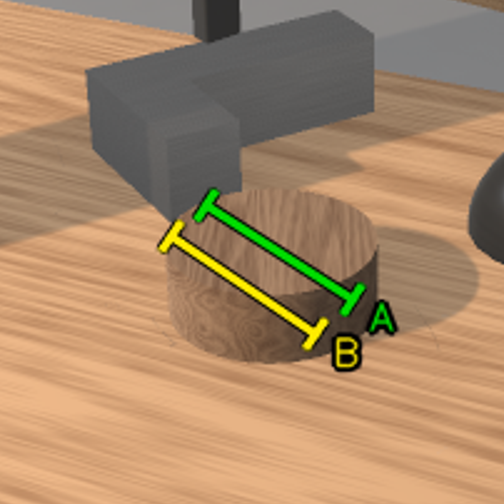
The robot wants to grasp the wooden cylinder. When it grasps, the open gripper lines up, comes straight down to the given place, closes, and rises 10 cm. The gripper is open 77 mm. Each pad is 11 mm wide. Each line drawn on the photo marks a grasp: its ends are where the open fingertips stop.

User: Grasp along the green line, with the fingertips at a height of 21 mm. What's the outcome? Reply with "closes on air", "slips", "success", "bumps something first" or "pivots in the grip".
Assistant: success
